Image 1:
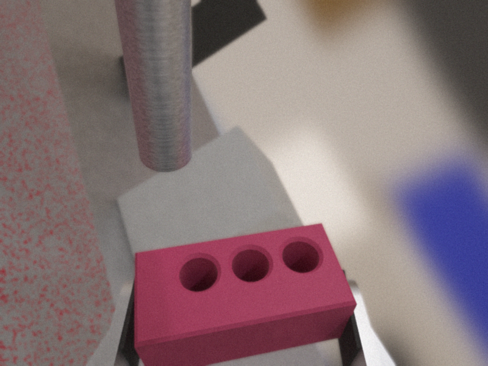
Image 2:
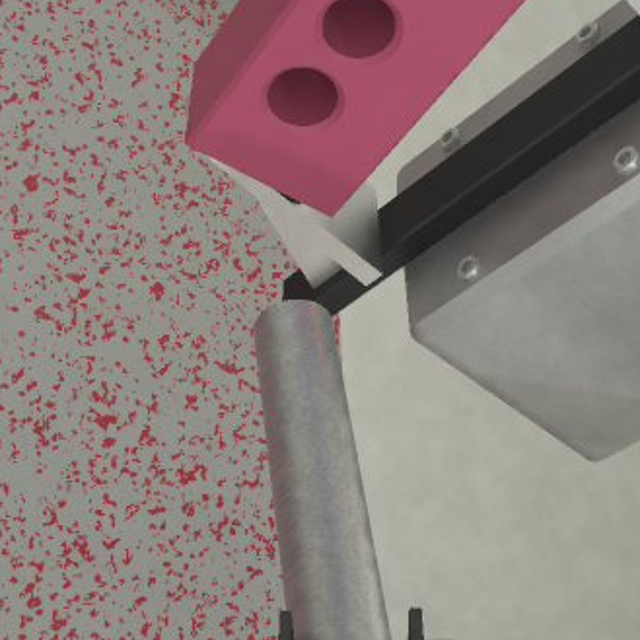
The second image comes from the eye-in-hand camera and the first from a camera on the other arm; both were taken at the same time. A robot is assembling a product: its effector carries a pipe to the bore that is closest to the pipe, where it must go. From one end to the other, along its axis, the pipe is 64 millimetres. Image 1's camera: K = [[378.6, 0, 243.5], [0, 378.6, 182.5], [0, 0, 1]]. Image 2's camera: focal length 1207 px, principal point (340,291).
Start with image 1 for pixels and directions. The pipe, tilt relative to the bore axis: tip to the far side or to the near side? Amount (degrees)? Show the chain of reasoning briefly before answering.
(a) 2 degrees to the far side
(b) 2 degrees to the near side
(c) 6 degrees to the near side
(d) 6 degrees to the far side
If it were straight, the pipe would be seen about 50° from end-on
It's seen about 44° from end-on
Its back end leans 50 - 44 = 6° to the near side, so its tip points to the far side
So: d

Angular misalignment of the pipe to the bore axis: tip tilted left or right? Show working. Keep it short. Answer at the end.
Tip at (166,152)
20 mm back along its center line: (158,64)
If it were straight, that would be at (148,59)
The difference has a component of 9.5 px right
At about 6.34 px/mm, that's 9.5 / 6.34 = 1.5 mm
Its back end leans asin(1.5 / 20) = 4° that way, so its tip points left
So: Left

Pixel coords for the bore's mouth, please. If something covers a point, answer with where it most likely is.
(198,272)

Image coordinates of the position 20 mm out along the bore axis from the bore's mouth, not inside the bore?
(191,230)

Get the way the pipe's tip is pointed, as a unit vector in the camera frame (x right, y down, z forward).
[-0.10, 0.64, 0.76]

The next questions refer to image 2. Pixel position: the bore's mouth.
(302,101)

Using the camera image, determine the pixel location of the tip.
(293,328)

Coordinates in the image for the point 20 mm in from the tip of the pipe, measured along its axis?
(311,447)

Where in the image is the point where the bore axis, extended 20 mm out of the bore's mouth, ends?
(301,183)

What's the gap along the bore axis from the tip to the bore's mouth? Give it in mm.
46.8 mm

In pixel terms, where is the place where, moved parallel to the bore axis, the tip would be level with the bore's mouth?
(296,114)

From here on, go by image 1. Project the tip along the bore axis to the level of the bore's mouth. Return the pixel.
(189,275)
